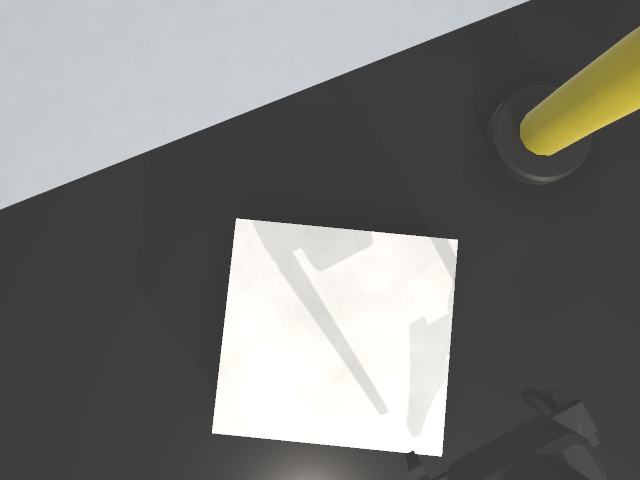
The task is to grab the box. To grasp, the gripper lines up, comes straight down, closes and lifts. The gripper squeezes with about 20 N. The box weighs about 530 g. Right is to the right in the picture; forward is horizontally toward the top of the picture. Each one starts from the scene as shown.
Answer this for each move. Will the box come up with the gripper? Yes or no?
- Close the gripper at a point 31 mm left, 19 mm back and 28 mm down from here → No
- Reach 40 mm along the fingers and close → No
